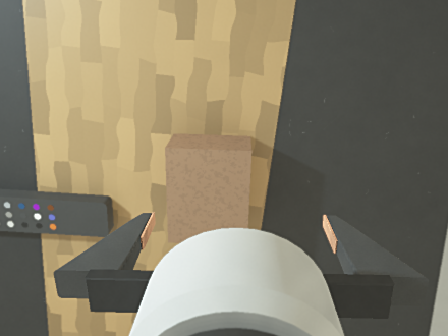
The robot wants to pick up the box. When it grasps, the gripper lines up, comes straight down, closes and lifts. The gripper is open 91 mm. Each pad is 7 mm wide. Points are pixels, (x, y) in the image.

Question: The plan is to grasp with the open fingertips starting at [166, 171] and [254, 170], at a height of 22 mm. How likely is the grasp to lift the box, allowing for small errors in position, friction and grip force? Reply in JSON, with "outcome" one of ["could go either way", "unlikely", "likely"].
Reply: {"outcome": "likely"}
